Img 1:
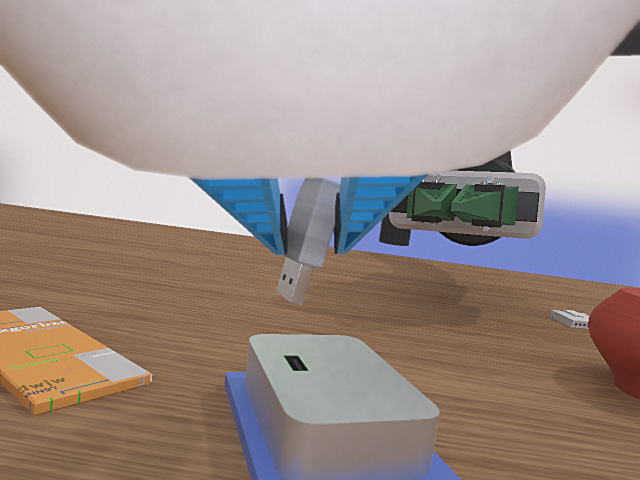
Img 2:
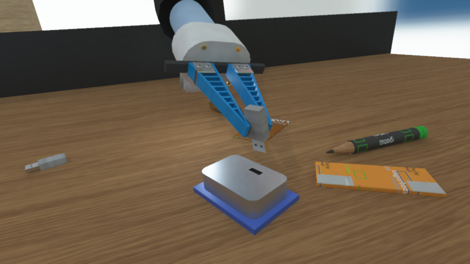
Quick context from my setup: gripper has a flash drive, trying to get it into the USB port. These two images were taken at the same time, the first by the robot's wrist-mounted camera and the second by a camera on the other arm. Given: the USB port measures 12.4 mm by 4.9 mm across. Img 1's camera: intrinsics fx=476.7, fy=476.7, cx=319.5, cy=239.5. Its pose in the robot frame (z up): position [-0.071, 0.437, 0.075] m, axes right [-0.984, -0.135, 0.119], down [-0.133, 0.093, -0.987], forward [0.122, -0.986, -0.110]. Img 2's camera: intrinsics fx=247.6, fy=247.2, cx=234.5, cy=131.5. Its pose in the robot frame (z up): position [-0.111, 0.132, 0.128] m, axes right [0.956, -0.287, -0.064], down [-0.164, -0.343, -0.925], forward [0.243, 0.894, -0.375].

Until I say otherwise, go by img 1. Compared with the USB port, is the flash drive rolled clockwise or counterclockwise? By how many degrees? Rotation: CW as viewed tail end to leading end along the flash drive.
counterclockwise, 8°
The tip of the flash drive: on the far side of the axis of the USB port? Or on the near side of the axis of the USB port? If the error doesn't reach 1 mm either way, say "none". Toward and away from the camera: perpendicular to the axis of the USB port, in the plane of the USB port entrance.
far side
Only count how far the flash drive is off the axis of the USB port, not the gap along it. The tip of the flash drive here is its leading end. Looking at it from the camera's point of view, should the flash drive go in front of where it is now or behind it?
front
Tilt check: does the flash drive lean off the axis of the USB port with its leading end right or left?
left
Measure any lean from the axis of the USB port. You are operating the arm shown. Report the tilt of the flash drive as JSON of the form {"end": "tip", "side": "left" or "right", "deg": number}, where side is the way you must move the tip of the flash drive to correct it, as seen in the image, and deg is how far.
{"end": "tip", "side": "right", "deg": 10}
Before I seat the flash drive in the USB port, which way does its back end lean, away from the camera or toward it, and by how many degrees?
Away from the camera, by 4 degrees.
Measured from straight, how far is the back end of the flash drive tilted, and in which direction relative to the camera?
4°, away from the camera
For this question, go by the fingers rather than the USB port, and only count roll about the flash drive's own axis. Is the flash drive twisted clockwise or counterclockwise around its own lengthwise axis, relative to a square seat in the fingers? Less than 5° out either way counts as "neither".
counterclockwise
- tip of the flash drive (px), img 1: [288, 298]
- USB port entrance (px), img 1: [295, 362]
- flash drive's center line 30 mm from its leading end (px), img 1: [317, 204]
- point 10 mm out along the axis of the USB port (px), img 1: [299, 331]
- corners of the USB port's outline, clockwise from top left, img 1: [283, 355], [297, 355], [308, 370], [293, 371]
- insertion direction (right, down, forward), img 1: [-0.12, 0.99, 0.11]
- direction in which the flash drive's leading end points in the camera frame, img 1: [-0.29, 0.96, 0.03]
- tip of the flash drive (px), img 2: [261, 150]
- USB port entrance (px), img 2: [255, 171]
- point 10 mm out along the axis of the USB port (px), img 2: [255, 160]
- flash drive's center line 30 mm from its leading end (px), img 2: [255, 116]
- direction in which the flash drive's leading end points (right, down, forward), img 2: [0.19, 0.85, 0.50]
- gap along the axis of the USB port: 19.2 mm
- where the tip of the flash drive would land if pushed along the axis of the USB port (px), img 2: [261, 171]
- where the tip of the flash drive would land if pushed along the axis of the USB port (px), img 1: [281, 358]
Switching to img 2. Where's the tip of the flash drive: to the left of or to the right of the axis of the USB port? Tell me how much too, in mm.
right, 5.0 mm
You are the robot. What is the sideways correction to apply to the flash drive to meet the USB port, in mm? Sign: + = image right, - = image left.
-5.0 mm
